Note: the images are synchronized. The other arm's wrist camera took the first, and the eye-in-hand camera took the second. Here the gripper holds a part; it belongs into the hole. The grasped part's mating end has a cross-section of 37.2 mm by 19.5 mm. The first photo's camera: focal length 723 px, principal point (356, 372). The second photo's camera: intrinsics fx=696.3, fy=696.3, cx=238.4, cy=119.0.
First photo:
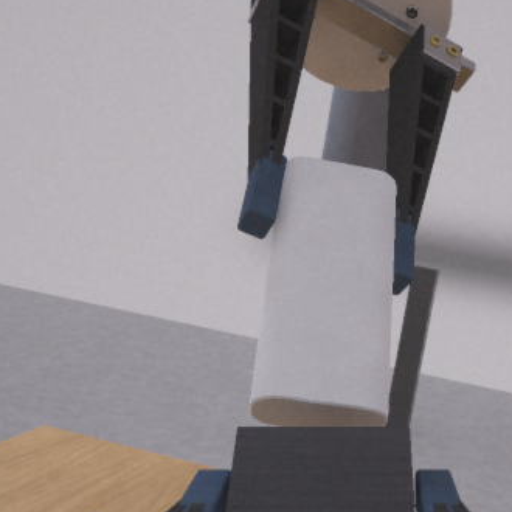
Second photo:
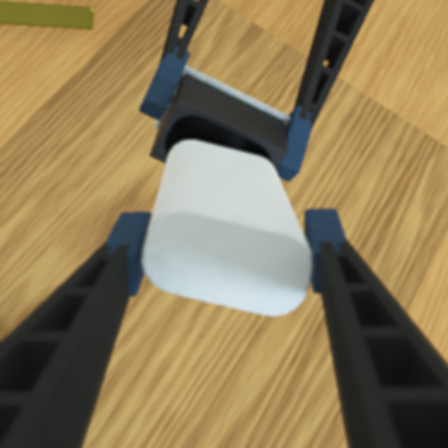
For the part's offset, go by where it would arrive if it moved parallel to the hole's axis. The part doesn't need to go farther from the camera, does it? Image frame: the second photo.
No, it doesn't.

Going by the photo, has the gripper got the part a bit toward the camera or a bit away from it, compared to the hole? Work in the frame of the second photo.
A bit away from the camera, 1.7 mm.

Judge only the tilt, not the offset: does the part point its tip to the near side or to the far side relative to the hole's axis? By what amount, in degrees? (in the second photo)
15° to the far side

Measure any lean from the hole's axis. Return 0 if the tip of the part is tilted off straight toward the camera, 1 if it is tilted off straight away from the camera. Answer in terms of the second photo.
1

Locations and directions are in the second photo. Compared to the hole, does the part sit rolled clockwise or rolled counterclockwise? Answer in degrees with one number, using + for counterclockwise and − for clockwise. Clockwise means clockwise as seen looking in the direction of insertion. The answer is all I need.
+12

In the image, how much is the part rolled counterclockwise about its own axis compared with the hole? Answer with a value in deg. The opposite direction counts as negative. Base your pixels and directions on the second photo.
+12

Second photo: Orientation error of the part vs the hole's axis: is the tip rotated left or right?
left

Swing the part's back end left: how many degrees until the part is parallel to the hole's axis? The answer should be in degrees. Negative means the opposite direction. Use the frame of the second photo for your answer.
+2

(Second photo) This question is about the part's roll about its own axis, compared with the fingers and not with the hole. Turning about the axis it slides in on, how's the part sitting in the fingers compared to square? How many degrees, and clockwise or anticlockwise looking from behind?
16 degrees clockwise

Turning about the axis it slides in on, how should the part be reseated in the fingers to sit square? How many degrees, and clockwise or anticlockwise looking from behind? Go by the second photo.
16 degrees anticlockwise
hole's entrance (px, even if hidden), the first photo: (325, 454)
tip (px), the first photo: (318, 417)
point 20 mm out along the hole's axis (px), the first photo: (327, 394)
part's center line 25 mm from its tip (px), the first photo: (325, 337)
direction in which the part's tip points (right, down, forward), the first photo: [-0.05, 0.89, -0.46]
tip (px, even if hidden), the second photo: (220, 176)
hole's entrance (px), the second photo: (217, 154)
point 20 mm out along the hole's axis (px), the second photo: (214, 181)
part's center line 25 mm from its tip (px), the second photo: (222, 195)
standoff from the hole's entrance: 12.6 mm
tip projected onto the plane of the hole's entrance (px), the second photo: (222, 159)
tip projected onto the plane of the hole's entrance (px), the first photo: (316, 456)

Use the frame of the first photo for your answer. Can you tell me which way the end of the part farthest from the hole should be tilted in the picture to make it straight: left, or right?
Left

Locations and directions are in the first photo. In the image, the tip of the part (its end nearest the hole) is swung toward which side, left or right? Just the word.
left
